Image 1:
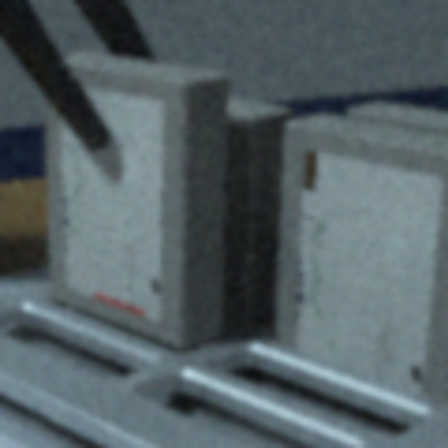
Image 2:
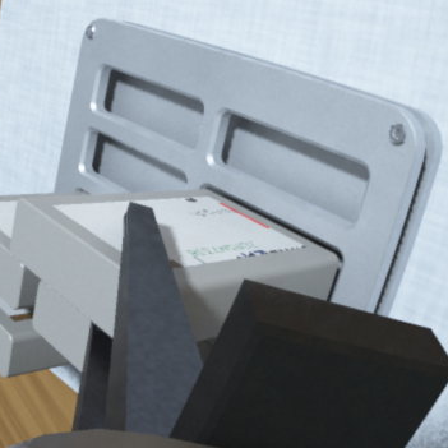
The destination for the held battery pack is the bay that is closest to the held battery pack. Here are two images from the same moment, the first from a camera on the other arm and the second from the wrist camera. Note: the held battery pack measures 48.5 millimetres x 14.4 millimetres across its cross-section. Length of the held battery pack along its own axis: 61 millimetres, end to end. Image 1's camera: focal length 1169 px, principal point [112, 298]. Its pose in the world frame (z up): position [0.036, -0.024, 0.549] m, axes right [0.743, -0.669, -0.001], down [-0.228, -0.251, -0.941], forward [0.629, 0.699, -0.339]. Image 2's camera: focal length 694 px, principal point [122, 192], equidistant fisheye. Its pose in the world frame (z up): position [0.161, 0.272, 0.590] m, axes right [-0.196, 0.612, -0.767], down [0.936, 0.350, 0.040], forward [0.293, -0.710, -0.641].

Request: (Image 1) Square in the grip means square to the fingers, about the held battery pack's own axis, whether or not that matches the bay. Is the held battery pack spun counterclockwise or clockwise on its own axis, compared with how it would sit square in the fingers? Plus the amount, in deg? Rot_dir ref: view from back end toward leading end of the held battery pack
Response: 8° counterclockwise
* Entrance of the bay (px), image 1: [132, 316]
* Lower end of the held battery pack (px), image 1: [132, 315]
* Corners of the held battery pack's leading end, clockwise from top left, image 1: [49, 297], [89, 285], [222, 335], [182, 350]
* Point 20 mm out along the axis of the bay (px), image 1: [132, 238]
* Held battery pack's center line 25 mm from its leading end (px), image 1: [132, 217]
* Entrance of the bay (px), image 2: [260, 243]
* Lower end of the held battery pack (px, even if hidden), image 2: [260, 244]
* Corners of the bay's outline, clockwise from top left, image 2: [202, 184], [343, 254], [324, 310], [190, 233]
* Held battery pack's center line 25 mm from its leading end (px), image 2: [194, 253]
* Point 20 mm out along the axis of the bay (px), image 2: [208, 251]
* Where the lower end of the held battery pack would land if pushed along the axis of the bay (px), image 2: [260, 244]
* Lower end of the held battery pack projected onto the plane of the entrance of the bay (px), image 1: [132, 316]
